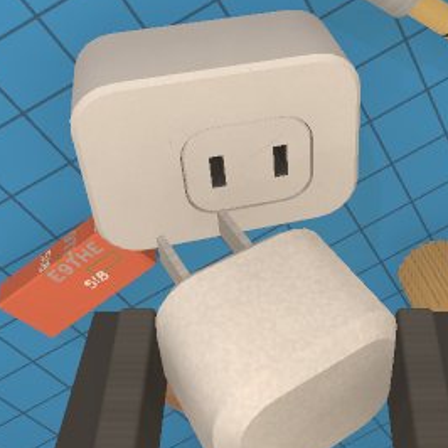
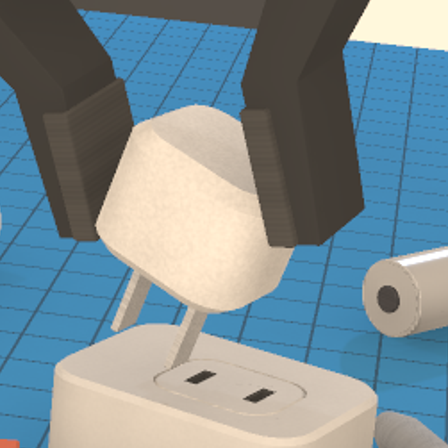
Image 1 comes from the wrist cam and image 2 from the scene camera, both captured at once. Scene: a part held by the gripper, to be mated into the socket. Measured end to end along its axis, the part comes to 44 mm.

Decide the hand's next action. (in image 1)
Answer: Tilt the part's rear end 19° left and 4° closer to the camera, pivoting on its tip. Move the part 13.9 mm right and 7.2 mm closer to the camera. Then push it straight in.

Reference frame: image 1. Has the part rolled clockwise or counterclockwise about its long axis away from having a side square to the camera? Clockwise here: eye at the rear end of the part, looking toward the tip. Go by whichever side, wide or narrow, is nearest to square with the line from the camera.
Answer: clockwise
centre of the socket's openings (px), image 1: x=249, y=166
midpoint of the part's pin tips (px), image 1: x=191, y=233
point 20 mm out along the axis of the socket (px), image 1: x=271, y=235
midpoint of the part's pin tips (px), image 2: x=148, y=345
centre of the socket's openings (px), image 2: x=229, y=386
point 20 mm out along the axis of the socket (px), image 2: x=240, y=284
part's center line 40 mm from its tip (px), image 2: x=223, y=165
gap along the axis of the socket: 6.7 mm
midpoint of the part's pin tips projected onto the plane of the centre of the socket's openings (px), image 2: x=145, y=379
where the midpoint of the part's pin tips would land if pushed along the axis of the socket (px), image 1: x=187, y=210
